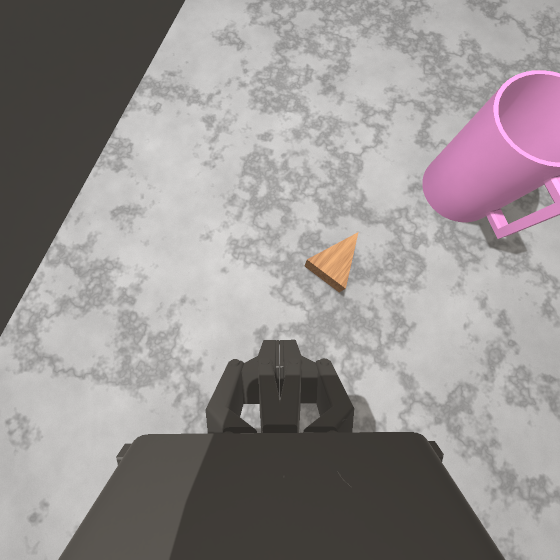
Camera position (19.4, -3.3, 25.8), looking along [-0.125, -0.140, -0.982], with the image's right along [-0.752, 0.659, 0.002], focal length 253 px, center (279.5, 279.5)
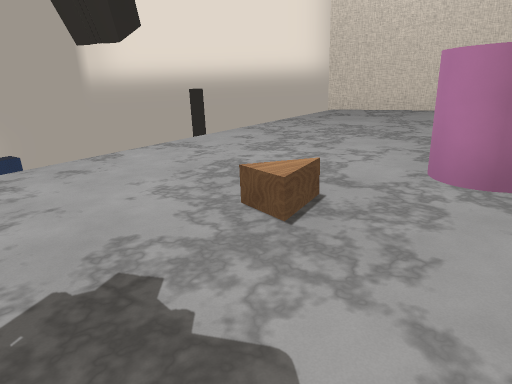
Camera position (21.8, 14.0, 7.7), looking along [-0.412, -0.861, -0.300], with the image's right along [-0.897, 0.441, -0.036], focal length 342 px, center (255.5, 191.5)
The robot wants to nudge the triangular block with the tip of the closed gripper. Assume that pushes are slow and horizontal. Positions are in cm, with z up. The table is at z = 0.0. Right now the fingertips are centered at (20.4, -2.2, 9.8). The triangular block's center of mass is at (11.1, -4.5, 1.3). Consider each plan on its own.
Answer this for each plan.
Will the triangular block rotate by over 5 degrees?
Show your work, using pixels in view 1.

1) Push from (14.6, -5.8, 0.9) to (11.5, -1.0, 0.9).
Center of mass: (334, 263)
Path: (299, 277) to (355, 292)
Looking along the push, its line passes 2.3 cm right of the center of mass.
Pushing on the right turns it counterclockwise.
Answer: Yes

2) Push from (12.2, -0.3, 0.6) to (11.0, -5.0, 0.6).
Center of mass: (334, 263)
Path: (354, 303) to (329, 260)
The line of the push goes through the center of mass.
The fingertip meets that side 47° from head-on, so it slides along it, and the force ends up left of the center of mass.
That turns it clockwise.
Answer: Yes

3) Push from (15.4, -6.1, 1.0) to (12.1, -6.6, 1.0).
Center of mass: (334, 263)
Path: (291, 279) to (312, 255)
Looking along the push, its line passes 2.2 cm left of the center of mass.
Pushing on the left turns it clockwise.
Answer: Yes
